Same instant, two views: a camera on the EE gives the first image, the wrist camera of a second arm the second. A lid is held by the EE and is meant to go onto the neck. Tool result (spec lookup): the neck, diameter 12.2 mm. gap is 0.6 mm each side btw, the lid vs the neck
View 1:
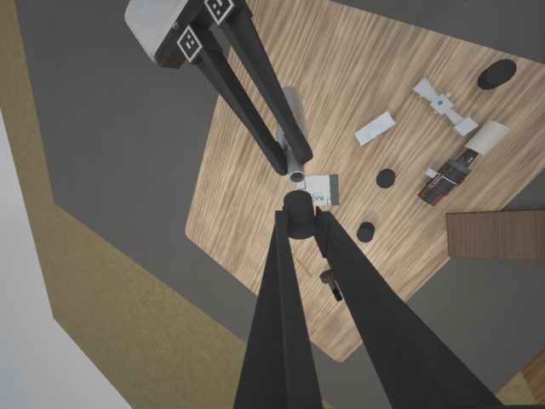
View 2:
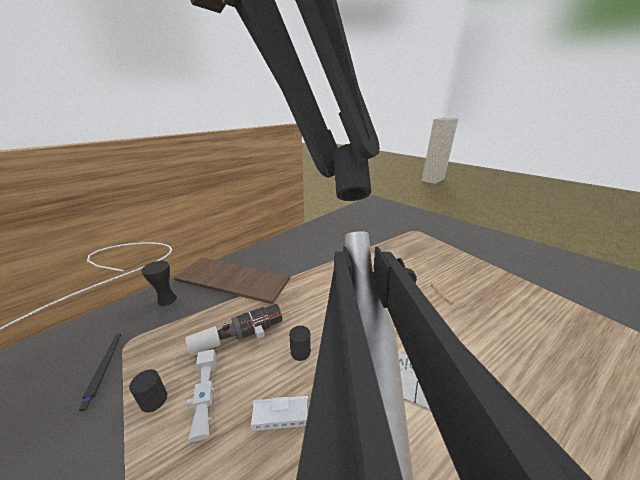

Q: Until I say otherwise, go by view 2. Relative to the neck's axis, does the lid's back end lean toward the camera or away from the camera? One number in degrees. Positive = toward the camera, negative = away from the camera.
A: 0
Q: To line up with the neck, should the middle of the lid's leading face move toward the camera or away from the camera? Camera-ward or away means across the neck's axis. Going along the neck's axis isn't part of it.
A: Away
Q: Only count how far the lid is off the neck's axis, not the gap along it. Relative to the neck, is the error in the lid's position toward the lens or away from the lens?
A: Toward the lens
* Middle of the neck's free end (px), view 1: [297, 177]
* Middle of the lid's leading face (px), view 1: [297, 199]
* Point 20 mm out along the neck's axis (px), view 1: [299, 198]
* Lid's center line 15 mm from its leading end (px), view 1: [299, 218]
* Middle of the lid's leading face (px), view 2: [353, 194]
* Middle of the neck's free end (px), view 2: [356, 234]
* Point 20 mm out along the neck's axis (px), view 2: [353, 198]
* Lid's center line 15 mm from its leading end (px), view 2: [351, 168]
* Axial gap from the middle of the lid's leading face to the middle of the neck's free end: 21.7 mm
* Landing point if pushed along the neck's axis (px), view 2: [357, 233]
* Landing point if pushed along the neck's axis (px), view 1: [295, 176]
